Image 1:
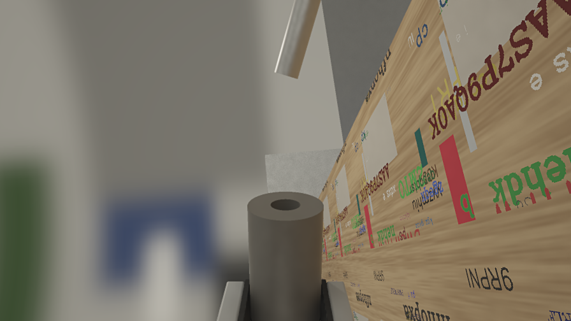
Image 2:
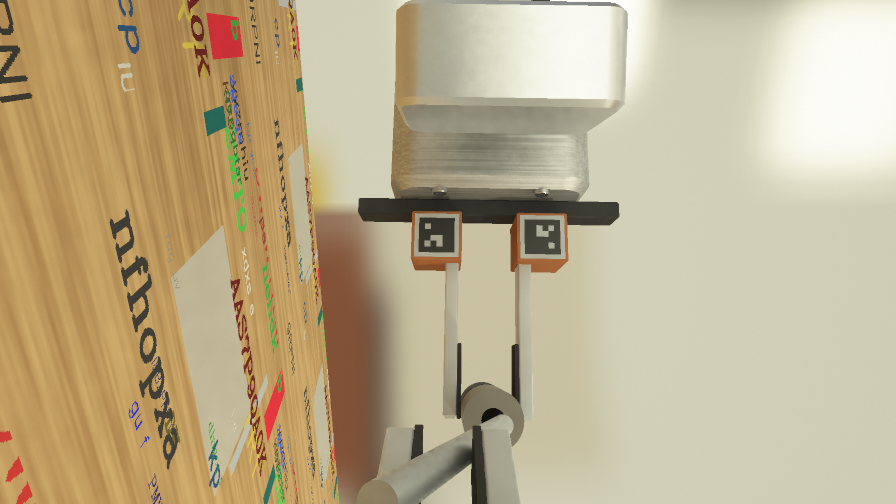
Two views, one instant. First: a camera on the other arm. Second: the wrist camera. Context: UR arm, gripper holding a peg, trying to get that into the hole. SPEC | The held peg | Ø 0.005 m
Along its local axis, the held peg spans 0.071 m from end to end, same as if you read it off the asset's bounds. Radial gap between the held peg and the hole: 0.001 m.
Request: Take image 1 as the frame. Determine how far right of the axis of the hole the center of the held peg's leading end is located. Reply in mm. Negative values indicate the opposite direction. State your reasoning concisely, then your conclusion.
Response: Tip at (286, 75), hole at (285, 204)
Gap along the axis ≈ 29.0 mm
Pushed straight in, it lands at (286, 207)
Its miss has a component of 0.6 px right
Scale that way ≈ 4.37 px/mm
Offset = 0.6 / 4.37 = 0.1 mm
=> 0.1
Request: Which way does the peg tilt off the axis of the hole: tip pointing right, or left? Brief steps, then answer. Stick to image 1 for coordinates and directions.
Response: Tip at (286, 75)
10 mm back along its center line: (300, 25)
If it were straight, that would be at (286, 23)
The difference has a component of 14.3 px right
At about 5.06 px/mm, that's 14.3 / 5.06 = 2.8 mm
Its back end leans asin(2.8 / 10) = 16° that way, so its tip points left
=> left
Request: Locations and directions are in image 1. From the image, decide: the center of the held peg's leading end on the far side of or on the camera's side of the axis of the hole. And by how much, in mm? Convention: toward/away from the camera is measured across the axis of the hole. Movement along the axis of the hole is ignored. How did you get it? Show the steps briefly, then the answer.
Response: Tip at (286, 75), hole at (285, 204)
Gap along the axis ≈ 29.0 mm
Pushed straight in, it lands at (286, 207)
Its miss has a component of 3.1 px towards the camera
Scale that way ≈ 1.67 px/mm
Offset = 3.1 / 1.67 = 1.9 mm
=> 1.9 mm to the camera's side
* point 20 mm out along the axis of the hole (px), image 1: (285, 118)
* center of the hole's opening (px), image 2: (493, 420)
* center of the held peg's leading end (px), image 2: (502, 425)
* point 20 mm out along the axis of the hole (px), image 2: (499, 429)
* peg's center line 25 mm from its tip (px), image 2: (477, 441)
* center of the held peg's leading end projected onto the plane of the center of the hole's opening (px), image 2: (492, 413)
